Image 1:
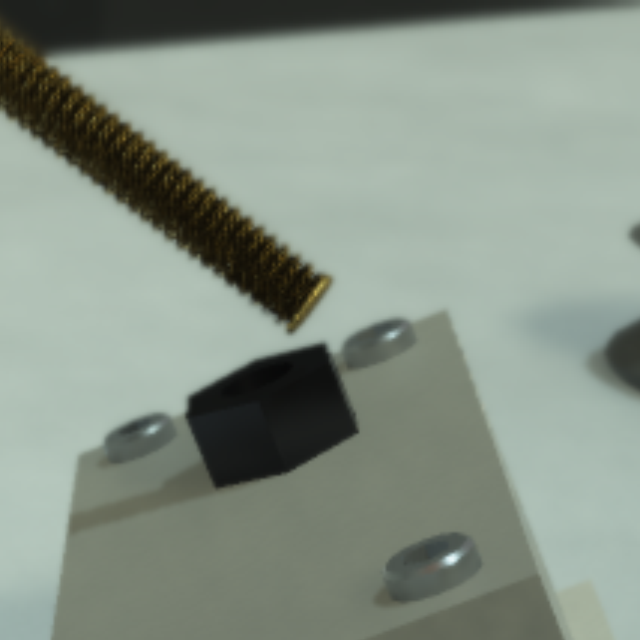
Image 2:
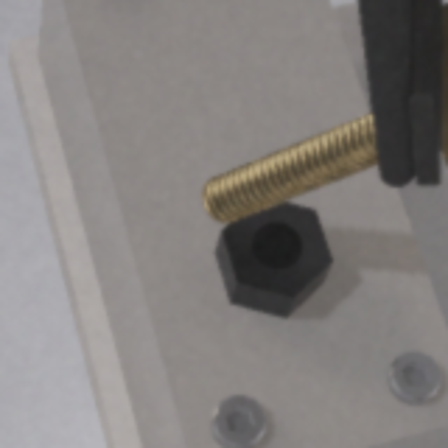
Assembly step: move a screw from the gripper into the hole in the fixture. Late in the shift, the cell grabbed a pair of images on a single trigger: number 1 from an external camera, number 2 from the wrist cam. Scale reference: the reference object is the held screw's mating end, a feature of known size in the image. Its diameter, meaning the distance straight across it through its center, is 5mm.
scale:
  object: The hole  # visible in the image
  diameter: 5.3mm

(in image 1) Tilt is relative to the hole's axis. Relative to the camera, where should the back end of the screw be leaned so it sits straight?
Toward the camera
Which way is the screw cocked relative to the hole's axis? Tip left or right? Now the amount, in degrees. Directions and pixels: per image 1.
Right, 30.2 deg
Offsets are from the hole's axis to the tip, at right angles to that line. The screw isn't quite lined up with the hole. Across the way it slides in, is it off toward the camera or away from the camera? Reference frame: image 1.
toward
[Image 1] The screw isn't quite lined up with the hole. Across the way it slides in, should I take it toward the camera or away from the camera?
away
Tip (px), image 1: (312,307)
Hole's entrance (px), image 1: (256,379)
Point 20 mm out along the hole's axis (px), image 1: (145,107)
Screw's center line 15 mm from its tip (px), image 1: (134,171)
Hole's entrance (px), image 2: (277,245)
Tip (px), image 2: (219,200)
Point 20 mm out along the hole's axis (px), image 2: (309,155)
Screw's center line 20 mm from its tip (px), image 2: (359,144)
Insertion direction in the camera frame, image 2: [-0.23, 0.52, 0.82]
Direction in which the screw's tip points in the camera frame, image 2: [-0.74, 0.32, 0.59]
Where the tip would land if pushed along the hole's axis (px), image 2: (214,218)
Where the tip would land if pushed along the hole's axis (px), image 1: (335,364)
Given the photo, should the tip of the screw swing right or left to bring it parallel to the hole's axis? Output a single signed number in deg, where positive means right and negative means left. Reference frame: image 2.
+34.4
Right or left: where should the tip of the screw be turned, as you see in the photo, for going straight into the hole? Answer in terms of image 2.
right
